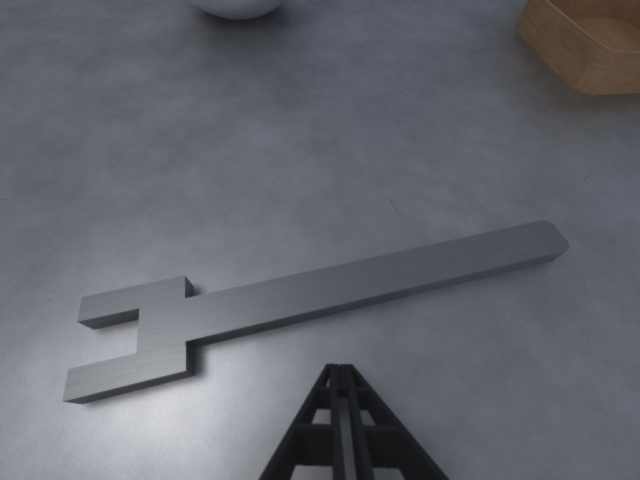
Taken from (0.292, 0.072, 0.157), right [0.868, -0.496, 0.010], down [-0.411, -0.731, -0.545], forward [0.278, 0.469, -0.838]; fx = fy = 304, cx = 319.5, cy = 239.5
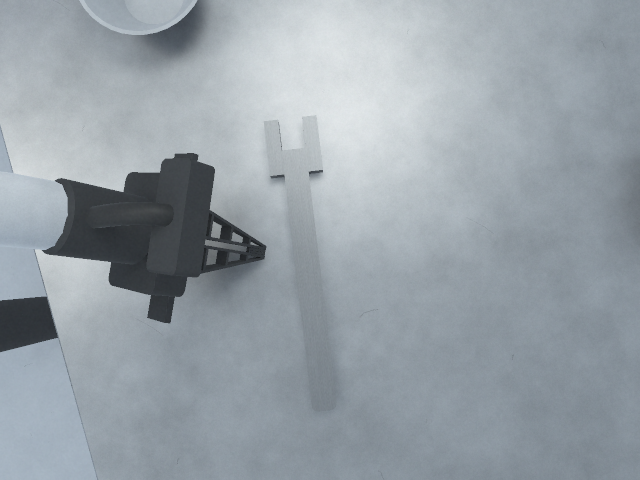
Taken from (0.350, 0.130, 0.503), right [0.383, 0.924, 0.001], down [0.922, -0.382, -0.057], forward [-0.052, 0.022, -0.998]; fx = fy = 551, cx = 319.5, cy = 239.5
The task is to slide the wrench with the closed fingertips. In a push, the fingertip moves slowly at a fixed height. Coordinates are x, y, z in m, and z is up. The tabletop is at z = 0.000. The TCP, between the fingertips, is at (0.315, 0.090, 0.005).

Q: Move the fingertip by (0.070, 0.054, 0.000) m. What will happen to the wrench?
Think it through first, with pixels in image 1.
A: The push goes from (339, 368) to (389, 226).
In image 1, it goes mostly up.
The center of mass is at (322, 292).
The push's line passes right of the center of mass.
Pushing up, right of the center of mass, turns it counterclockwise.
Answer: It slides, and turns counterclockwise by about 20° (seen from above).
